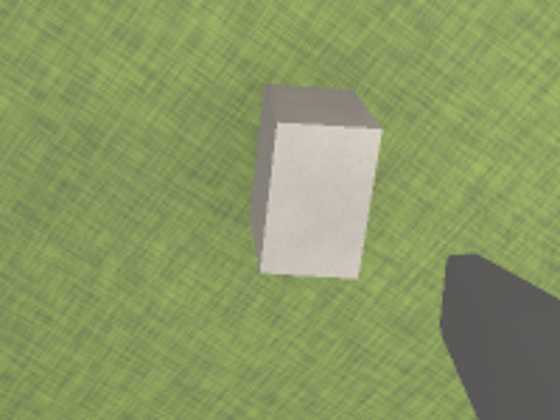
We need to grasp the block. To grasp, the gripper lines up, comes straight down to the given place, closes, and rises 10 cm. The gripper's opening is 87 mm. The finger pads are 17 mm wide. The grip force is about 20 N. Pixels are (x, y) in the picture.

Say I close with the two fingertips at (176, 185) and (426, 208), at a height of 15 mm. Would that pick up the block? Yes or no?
Yes
